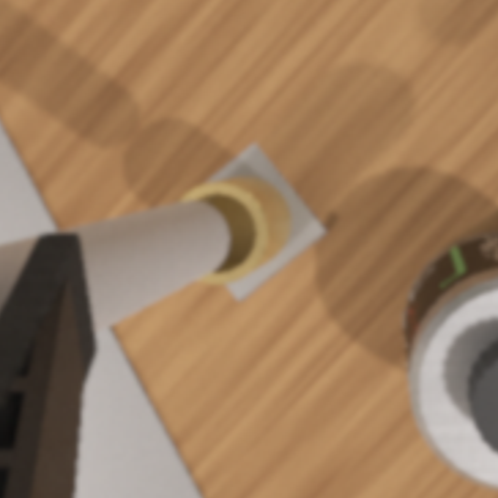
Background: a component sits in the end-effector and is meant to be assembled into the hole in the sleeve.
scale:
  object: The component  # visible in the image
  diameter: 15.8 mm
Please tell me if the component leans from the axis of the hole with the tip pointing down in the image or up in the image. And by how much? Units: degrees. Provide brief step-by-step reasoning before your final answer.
Tip at (191, 238)
50 mm back along its center line: (115, 267)
If it were straight, that would be at (115, 267)
The difference has a component of 0.2 px down in the image
At about 6.22 px/mm, that's 0.2 / 6.22 = 0.0 mm
Its tail end leans asin(0.0 / 50) = 0° that way
Final answer: 0 degrees
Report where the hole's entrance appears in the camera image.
(217, 233)
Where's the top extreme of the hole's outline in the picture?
(217, 193)
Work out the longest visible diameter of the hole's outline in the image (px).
80
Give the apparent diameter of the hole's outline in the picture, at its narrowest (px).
78
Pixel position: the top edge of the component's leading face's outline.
(191, 200)
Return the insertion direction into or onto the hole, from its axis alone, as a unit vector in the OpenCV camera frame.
[0.10, 0.00, 1.00]
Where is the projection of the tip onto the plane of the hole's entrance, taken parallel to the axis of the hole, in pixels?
(217, 229)
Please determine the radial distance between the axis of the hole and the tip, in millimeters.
0.9
